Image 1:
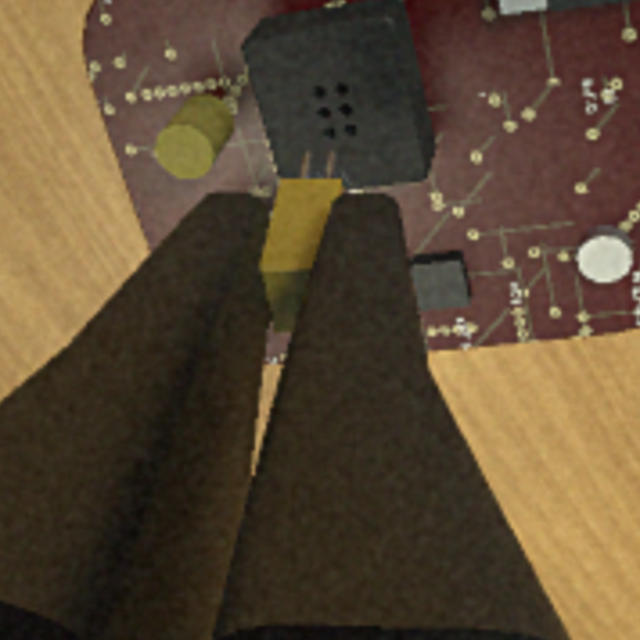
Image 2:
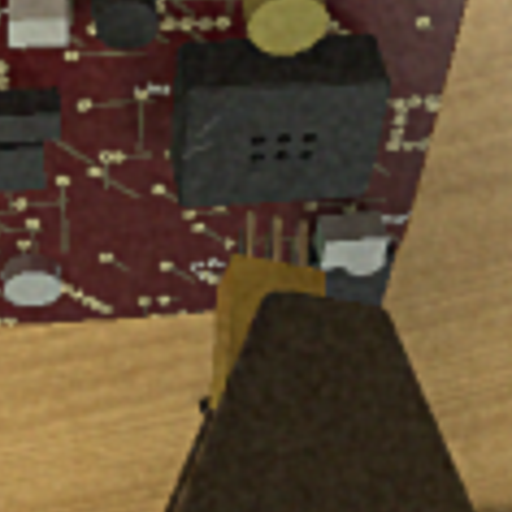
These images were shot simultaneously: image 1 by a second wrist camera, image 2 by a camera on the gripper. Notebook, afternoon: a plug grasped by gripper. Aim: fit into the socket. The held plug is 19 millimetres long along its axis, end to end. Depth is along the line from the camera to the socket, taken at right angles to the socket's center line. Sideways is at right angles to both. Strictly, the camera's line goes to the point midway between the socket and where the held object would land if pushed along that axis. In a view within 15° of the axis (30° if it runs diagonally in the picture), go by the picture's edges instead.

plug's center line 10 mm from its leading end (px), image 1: [310, 238]
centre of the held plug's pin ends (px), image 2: [272, 227]
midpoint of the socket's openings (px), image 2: [282, 148]
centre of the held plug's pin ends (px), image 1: [322, 174]
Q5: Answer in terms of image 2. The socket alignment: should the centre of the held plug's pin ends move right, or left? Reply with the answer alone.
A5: right
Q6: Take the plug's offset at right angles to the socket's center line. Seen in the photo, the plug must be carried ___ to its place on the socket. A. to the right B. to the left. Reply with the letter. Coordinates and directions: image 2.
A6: A
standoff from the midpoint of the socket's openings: 9.9 mm
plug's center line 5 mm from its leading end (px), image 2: [270, 270]
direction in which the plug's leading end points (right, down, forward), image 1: [0.00, -0.61, 0.79]
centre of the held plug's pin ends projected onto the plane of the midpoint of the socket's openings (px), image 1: [342, 133]
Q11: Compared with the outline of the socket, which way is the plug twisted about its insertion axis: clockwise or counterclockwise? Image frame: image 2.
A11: It's twisted clockwise.
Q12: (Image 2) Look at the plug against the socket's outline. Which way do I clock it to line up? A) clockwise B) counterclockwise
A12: B
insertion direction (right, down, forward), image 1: [0.08, -0.46, 0.89]
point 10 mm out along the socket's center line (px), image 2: [300, 225]
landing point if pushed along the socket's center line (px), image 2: [255, 150]
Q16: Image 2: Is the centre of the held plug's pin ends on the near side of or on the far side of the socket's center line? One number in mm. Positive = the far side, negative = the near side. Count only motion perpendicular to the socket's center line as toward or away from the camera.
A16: -0.5
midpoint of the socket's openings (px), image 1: [335, 111]
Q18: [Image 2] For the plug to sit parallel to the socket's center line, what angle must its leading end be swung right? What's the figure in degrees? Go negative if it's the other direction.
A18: -11
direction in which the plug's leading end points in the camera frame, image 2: [0.01, -0.70, 0.71]
